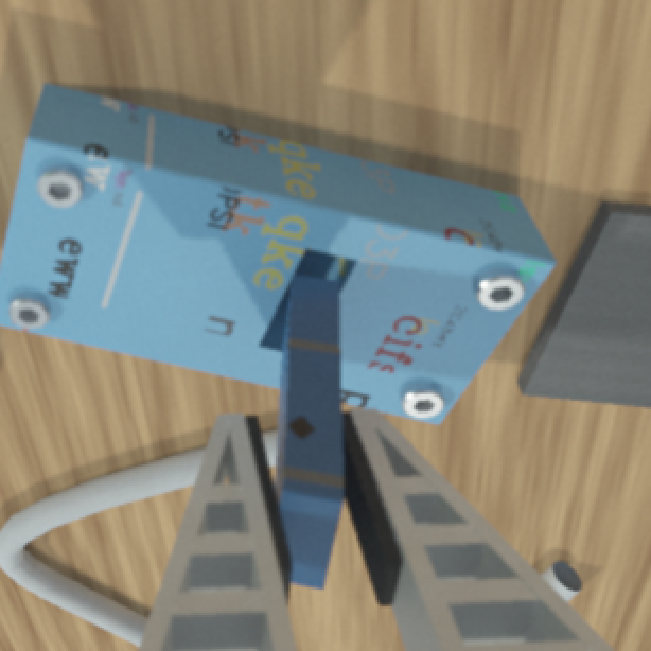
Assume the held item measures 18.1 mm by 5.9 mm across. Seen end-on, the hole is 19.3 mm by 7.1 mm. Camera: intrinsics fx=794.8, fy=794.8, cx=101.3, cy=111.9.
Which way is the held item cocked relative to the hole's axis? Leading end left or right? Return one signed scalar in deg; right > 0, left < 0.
8
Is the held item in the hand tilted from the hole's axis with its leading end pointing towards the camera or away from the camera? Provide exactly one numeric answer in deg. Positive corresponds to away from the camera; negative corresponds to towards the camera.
-2
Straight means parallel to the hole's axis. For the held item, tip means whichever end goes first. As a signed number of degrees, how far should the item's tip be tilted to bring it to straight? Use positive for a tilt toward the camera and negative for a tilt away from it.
-2°
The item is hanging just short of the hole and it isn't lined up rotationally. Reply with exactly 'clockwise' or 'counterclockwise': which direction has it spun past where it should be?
counterclockwise
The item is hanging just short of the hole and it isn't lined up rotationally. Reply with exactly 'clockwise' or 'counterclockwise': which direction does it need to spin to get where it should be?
clockwise
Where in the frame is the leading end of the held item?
[308, 324]
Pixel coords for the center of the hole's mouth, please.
[305, 305]
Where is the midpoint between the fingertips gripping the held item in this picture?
[293, 432]
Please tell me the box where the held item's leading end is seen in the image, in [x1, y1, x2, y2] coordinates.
[281, 273, 339, 370]
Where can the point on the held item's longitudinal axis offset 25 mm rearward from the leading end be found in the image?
[305, 502]
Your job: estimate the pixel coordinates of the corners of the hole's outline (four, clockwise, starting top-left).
[305, 248], [358, 260], [305, 357], [257, 346]
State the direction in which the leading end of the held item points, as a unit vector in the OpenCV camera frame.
[0.22, -0.57, 0.79]
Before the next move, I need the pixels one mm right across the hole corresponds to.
7.5
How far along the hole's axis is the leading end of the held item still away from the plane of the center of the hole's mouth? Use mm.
3 mm
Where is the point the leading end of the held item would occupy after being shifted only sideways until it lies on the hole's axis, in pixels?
[308, 321]
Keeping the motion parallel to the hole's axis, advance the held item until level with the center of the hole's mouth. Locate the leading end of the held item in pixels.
[305, 308]
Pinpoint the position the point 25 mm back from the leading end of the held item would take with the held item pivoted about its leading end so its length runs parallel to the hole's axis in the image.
[339, 498]
